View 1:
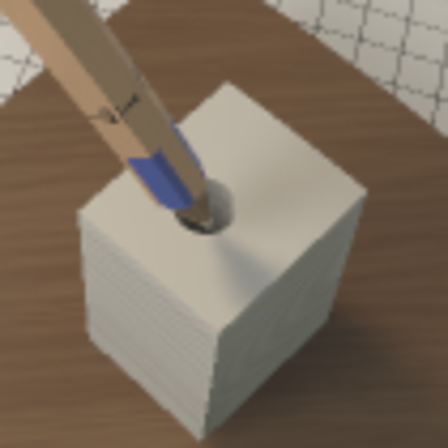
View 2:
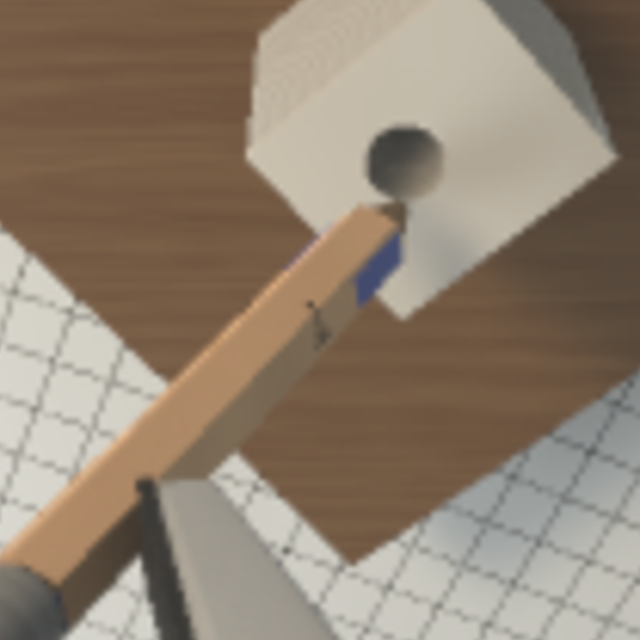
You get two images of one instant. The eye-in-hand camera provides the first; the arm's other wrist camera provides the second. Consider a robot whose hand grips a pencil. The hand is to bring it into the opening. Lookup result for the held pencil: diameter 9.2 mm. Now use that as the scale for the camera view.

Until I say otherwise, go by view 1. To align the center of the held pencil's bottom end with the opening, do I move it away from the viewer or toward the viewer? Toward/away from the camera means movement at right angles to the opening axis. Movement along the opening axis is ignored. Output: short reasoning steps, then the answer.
View 1: leading end at [208, 226], opening at [204, 205]
View 2: leading end at [406, 201], opening at [405, 163]
Let g be the gap along the axis, d the offset away from view 1's camera, and s the offset to the right in view 1
s ≈ 0.9 mm
In view 1 it looks -2.9 mm out along the axis: 0.52 g + 0.85 d = -2.9
In view 2 it looks 4.5 mm out along the axis: 0.39 g - 0.88 d + 0.27 s = 4.5
Solving: g = 1.4 mm, d = -4.2 mm
So: away

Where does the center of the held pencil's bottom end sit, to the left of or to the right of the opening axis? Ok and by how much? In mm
right, 0.9 mm
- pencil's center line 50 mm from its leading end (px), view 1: [65, 29]
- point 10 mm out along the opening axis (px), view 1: [207, 170]
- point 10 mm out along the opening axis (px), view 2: [409, 198]
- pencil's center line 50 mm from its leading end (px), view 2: [232, 385]
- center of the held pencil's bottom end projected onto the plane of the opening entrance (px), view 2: [406, 197]
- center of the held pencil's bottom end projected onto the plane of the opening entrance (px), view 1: [208, 230]

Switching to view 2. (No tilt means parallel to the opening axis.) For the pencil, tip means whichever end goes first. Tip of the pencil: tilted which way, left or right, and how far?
22° to the right

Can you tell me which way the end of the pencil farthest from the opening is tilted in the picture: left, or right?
Left
